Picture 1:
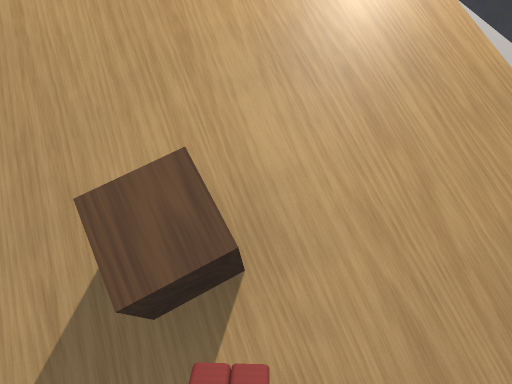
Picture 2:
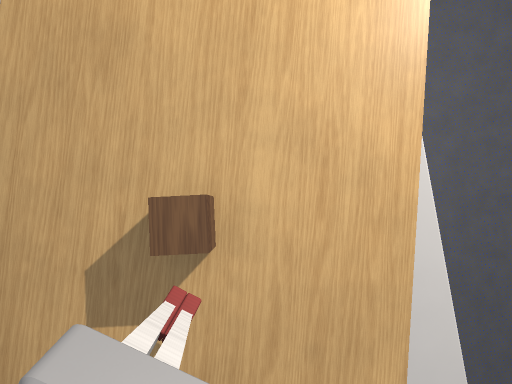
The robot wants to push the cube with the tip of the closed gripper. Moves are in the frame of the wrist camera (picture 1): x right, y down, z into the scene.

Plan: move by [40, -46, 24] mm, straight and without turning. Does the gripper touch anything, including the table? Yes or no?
No
